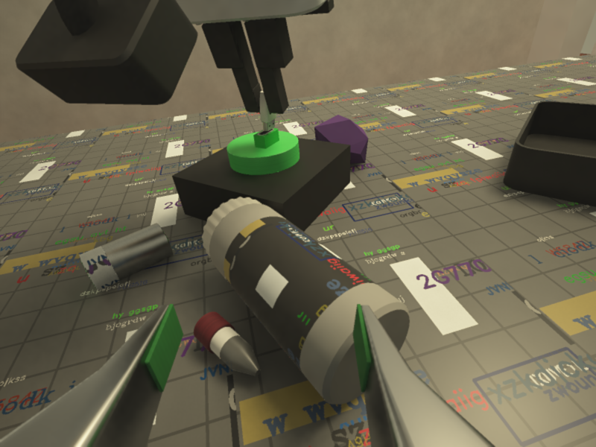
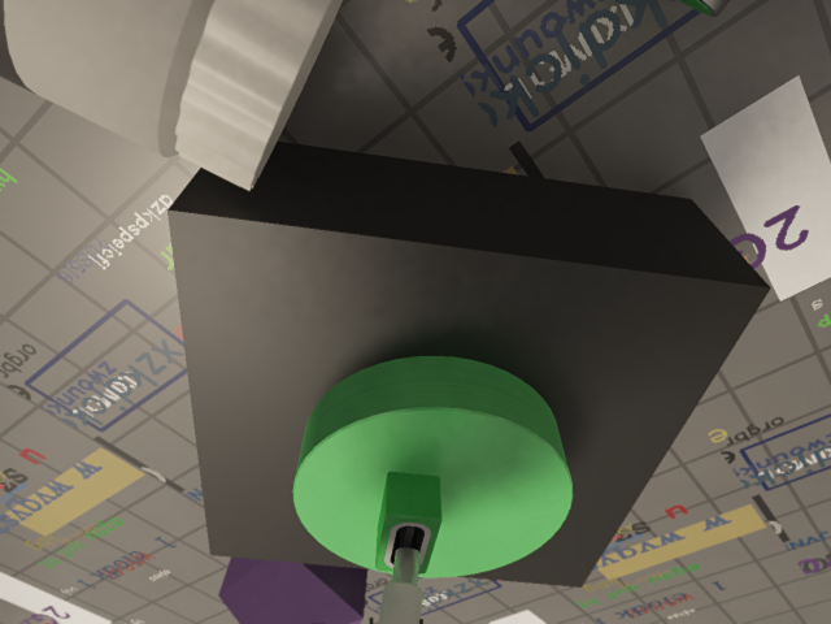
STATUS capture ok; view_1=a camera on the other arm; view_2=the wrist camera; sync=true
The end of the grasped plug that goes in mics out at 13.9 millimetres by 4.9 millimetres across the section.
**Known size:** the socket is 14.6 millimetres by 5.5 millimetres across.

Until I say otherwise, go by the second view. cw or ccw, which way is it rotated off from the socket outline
ccw

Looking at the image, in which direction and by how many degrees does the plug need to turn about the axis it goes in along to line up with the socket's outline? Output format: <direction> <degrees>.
clockwise 6.5

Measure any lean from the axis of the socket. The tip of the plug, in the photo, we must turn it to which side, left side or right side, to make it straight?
left

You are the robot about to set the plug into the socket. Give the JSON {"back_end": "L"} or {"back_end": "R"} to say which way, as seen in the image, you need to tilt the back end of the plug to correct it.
{"back_end": "R"}

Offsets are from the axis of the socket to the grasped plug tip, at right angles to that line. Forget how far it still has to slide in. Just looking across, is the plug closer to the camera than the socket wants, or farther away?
farther away

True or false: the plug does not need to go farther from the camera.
True
